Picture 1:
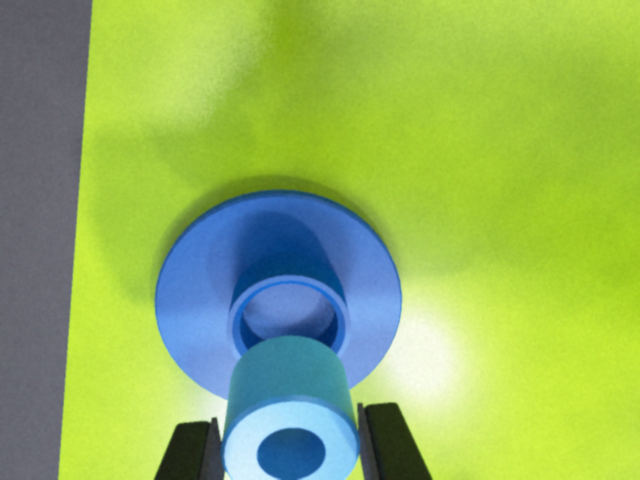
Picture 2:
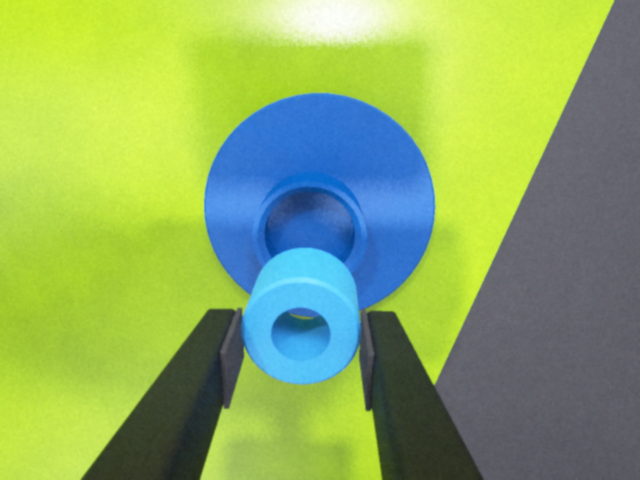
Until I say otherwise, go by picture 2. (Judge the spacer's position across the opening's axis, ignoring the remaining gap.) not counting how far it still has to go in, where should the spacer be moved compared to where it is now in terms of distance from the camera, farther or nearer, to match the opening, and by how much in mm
nearer, 6 mm

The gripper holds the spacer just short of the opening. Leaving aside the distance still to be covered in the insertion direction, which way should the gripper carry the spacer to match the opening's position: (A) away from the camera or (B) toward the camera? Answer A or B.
B
